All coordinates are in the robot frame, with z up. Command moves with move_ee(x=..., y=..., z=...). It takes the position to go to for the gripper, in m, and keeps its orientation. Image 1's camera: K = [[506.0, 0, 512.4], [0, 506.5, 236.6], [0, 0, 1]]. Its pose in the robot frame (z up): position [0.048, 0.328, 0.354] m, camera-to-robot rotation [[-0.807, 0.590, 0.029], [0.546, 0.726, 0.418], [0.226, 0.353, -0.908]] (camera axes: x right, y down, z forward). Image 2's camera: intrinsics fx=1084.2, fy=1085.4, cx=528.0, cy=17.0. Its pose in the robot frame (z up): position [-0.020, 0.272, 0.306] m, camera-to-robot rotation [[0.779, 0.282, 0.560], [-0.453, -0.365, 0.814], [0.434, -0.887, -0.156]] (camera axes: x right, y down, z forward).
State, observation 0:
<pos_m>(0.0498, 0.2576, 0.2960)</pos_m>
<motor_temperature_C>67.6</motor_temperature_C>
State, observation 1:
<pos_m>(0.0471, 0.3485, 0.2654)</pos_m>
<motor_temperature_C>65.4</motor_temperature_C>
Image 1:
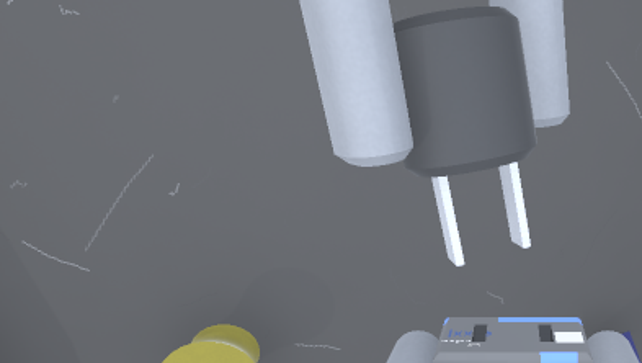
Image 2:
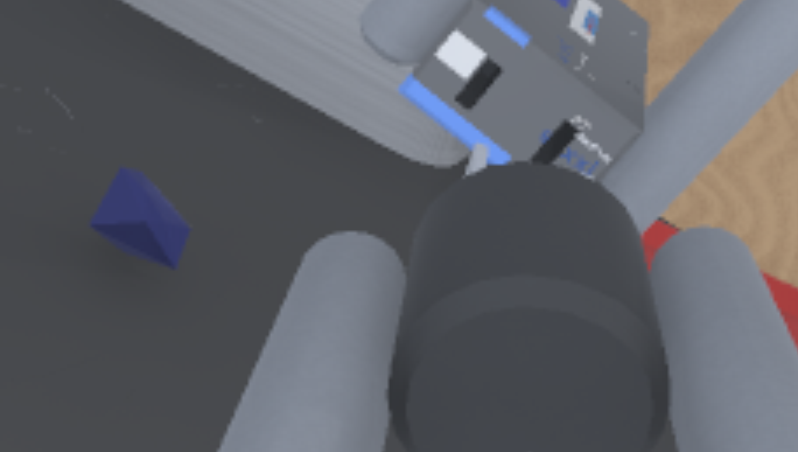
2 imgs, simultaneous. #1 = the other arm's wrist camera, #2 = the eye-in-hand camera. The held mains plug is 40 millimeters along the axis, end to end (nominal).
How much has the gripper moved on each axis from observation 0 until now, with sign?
(-0.0027, 0.0909, -0.0306)
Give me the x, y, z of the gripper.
(0.0471, 0.3485, 0.2654)
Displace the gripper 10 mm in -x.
move_ee(x=0.0371, y=0.3485, z=0.2654)
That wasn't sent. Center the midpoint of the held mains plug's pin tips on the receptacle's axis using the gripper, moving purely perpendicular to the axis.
move_ee(x=0.0437, y=0.3508, z=0.2666)
